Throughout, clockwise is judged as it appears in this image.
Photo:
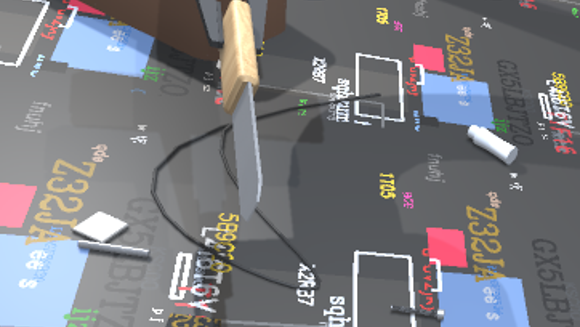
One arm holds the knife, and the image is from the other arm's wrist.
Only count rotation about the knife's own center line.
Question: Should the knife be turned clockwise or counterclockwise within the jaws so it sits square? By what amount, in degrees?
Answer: 14° counterclockwise
